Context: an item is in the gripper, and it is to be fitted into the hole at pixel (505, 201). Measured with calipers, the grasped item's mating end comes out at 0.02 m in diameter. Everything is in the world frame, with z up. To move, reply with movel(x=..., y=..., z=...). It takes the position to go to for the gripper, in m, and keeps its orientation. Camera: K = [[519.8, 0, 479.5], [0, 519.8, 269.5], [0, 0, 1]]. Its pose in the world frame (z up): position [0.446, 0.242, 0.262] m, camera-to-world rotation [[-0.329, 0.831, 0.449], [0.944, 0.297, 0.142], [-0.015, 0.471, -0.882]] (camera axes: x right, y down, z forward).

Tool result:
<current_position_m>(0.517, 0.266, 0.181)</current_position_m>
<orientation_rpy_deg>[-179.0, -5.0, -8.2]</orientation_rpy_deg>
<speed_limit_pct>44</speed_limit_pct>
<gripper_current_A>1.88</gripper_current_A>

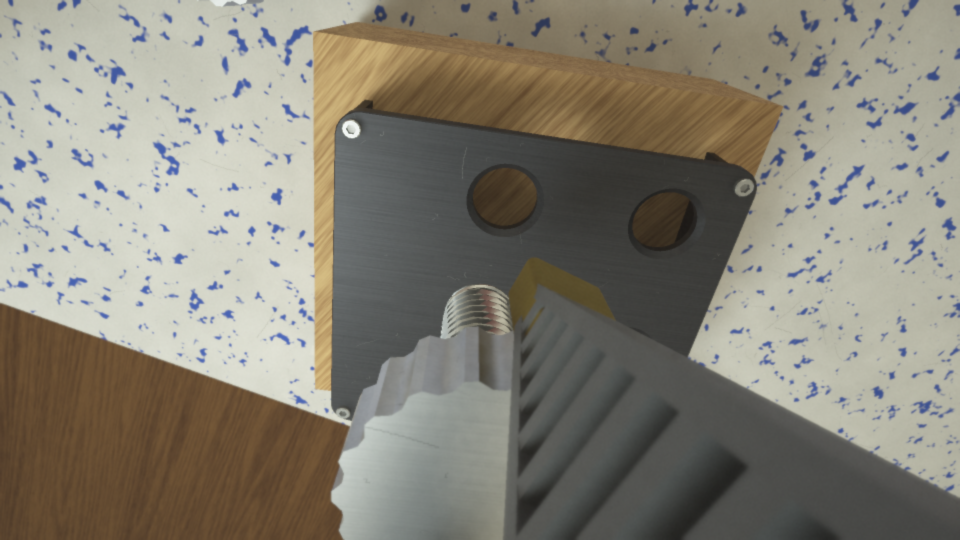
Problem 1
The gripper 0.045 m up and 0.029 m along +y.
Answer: movel(x=0.517, y=0.295, z=0.226)
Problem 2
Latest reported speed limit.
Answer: 44%
